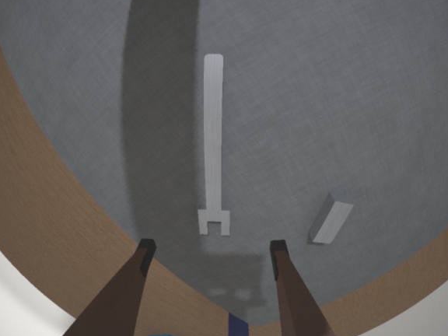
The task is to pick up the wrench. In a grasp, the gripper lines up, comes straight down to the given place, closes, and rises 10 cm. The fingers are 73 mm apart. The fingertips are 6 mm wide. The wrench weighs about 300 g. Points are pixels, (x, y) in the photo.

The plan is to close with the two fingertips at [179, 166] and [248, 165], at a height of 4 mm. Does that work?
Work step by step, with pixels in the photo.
Way in: clear.
The fingers overlap it by 6 mm from their tips.
Width at the pads: 16 mm
Once gripped, the pads press on it head-on.
Weight: about 300 g
Center of mass: [213, 165], 1 mm horizontally from the middle of where it's gripped
The pads can hold that.
Answer: Yes
